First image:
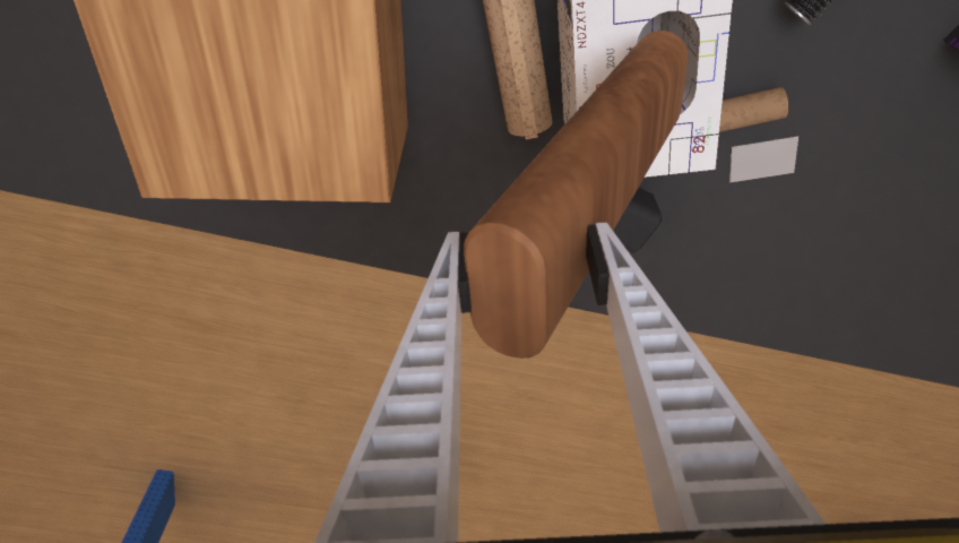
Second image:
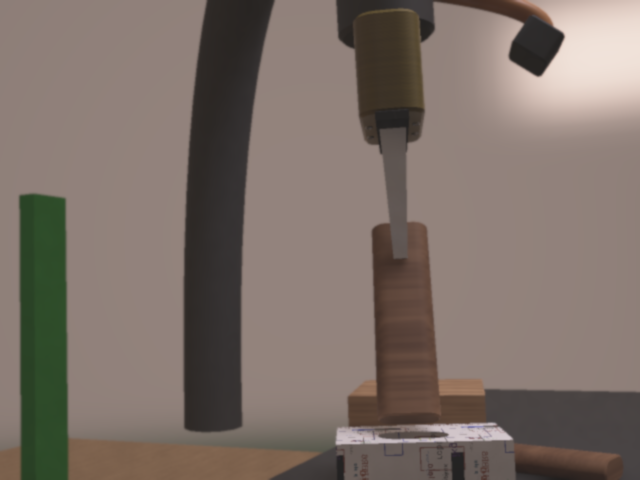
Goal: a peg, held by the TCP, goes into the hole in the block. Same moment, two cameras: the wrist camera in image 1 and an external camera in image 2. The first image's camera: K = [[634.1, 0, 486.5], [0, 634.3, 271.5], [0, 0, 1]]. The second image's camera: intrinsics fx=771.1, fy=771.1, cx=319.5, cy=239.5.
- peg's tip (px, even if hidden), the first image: (658, 82)
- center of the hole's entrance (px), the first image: (667, 68)
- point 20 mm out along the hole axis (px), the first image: (680, 88)
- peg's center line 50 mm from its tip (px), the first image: (616, 140)
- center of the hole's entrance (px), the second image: (413, 435)
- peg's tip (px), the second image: (409, 419)
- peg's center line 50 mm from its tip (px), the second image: (405, 341)
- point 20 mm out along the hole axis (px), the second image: (411, 400)
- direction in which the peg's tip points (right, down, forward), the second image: [-0.01, 0.86, -0.51]
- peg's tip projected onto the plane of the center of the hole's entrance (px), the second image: (409, 433)
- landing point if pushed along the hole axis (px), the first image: (653, 74)
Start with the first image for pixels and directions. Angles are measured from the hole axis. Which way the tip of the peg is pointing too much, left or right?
It points too much to the right.
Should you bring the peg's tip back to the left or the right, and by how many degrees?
The left, 27°
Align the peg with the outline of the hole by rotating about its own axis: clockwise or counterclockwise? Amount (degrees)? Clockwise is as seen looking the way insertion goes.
counterclockwise, 4°
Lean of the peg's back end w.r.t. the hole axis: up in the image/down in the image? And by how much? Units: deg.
down, 2°
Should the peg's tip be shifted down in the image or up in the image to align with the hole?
up
